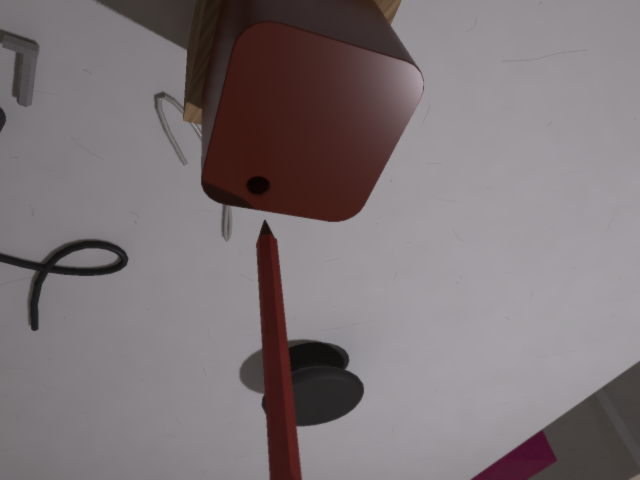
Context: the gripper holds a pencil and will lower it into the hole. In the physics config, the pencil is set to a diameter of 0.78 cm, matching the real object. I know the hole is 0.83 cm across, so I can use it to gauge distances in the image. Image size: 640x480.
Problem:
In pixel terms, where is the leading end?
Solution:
(264, 220)
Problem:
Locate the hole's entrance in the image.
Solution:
(257, 186)
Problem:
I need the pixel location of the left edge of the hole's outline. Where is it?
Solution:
(246, 187)
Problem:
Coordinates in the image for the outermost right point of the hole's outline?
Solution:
(269, 185)
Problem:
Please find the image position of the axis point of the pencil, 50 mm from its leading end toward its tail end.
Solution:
(273, 326)
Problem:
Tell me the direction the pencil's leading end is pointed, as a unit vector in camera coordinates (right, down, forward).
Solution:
[-0.13, -0.68, 0.72]
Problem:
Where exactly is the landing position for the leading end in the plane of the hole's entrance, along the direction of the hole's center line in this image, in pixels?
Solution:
(264, 216)
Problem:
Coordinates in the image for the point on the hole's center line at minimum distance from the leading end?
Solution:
(258, 190)
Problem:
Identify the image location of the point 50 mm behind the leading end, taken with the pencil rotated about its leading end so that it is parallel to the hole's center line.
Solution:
(278, 328)
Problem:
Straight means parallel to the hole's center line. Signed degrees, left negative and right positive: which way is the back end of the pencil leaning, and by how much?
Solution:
-2°
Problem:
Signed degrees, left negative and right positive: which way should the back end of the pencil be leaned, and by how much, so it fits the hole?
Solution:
+2°
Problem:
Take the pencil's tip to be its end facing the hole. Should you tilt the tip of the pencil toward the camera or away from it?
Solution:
toward
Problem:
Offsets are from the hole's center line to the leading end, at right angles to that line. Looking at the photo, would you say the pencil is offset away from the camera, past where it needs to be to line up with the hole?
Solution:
Yes
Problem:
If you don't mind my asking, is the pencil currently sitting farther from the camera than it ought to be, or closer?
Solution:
farther
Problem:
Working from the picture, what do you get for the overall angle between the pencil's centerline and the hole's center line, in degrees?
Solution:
2°
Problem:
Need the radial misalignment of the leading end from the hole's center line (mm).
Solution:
15 mm
